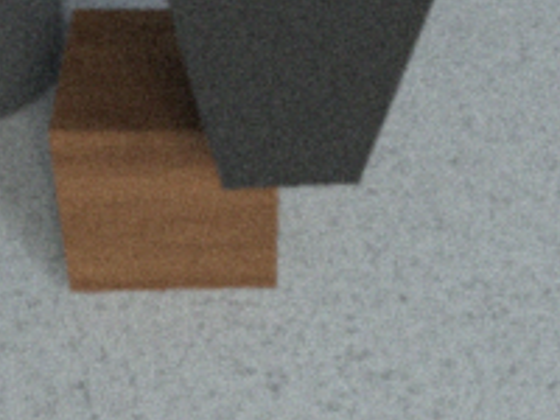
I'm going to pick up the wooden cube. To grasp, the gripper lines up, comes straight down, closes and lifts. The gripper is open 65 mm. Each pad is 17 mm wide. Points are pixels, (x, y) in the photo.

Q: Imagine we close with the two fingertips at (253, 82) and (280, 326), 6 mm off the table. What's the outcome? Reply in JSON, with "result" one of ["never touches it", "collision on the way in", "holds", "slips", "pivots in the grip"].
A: {"result": "holds"}
